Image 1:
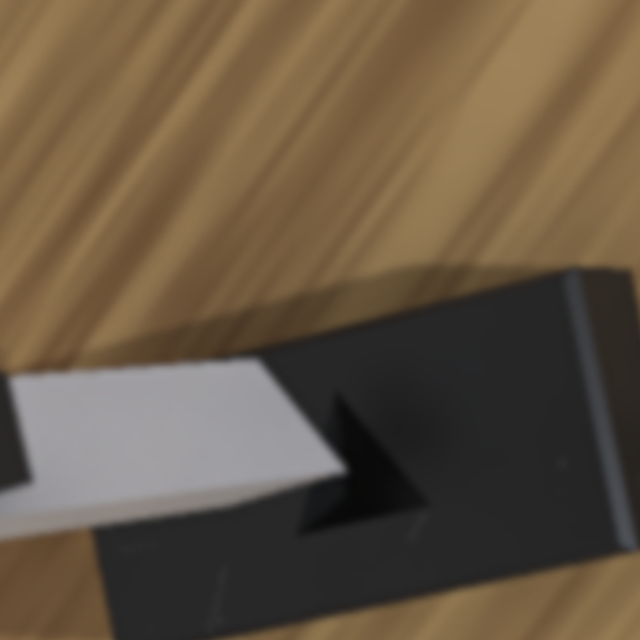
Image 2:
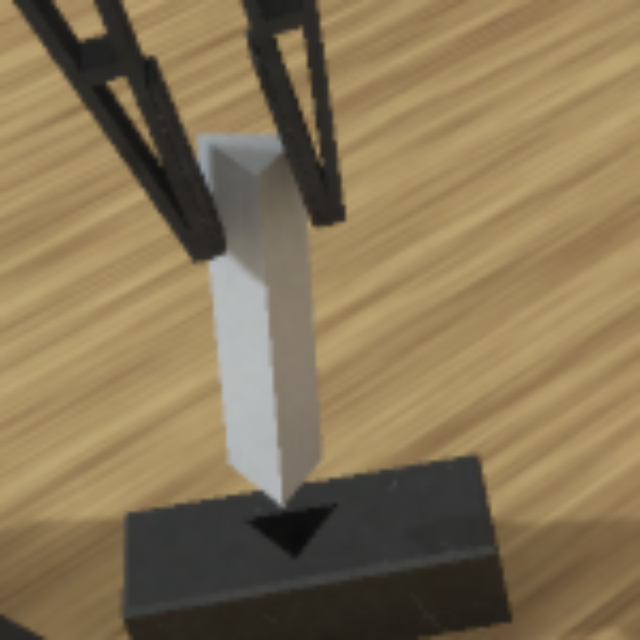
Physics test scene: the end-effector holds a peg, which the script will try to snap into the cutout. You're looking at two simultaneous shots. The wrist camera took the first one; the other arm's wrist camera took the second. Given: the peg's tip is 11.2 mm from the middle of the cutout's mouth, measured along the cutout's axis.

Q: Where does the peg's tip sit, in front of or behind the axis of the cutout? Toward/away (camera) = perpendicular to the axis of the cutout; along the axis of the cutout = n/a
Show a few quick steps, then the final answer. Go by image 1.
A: Image 1: tip at (276, 445), cutout at (353, 477)
Image 2: tip at (278, 476), cutout at (292, 527)
Let g be the gap along the axis, d the offset away from image 1's camera, and s the offset downward in image 1
s ≈ -3.5 mm
In image 1 it looks 6.0 mm out along the axis: 0.49 g + 0.87 d + 0.01 s = 6.0
In image 2 it looks 7.2 mm out along the axis: 0.83 g - 0.12 d + 0.55 s = 7.2
Solving: g = 11.1 mm, d = 0.7 mm
=> behind

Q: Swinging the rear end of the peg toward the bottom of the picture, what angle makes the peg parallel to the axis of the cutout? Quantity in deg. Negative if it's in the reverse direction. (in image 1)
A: -1

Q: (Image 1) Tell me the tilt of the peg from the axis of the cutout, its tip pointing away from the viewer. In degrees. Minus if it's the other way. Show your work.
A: If it were straight, the peg would be seen about 31° from end-on
It's seen about 40° from end-on
Its rear end leans 40 - 31 = 9° away from the viewer, so its tip points toward the viewer
=> -9

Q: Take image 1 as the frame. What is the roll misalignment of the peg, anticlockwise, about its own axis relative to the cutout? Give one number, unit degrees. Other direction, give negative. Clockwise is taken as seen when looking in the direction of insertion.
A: 2
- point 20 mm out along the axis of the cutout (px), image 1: (231, 492)
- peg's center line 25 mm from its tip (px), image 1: (56, 471)
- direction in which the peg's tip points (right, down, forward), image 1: [0.47, -0.03, 0.88]
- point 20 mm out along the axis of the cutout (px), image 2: (259, 408)
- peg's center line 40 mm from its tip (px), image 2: (256, 207)
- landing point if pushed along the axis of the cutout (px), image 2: (296, 541)
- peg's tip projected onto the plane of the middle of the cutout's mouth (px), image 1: (342, 438)
